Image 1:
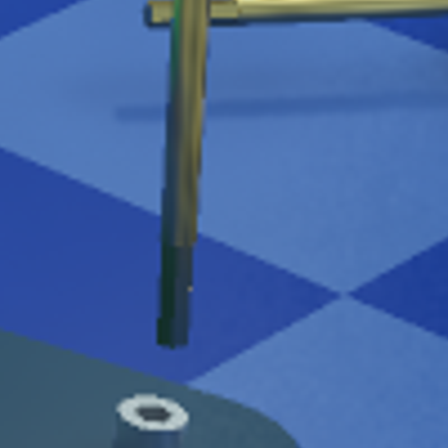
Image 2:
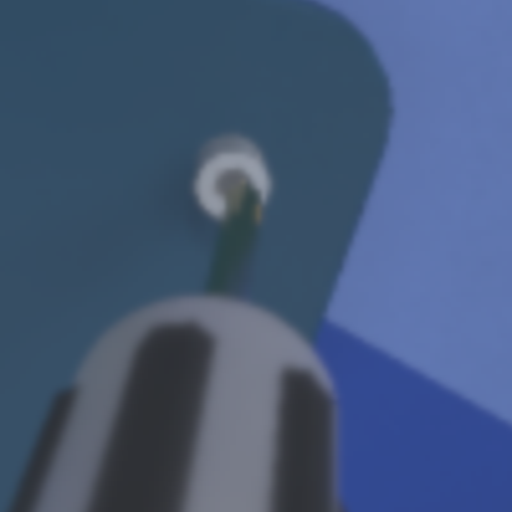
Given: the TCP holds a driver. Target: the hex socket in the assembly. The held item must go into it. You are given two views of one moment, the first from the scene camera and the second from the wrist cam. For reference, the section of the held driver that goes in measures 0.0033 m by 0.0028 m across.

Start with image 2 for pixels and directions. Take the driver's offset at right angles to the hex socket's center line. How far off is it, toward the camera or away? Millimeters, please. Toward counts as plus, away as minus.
+1.0 mm

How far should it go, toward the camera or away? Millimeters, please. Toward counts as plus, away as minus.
-1.0 mm

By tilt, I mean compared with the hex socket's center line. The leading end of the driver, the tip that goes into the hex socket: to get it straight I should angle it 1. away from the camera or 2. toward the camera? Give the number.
2

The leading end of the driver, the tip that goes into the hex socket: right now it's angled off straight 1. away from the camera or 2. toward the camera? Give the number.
1

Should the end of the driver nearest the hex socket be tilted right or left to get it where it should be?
left

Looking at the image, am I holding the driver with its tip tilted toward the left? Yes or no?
No

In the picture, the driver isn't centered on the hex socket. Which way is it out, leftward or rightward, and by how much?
Rightward, 0.7 mm

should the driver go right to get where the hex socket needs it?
no
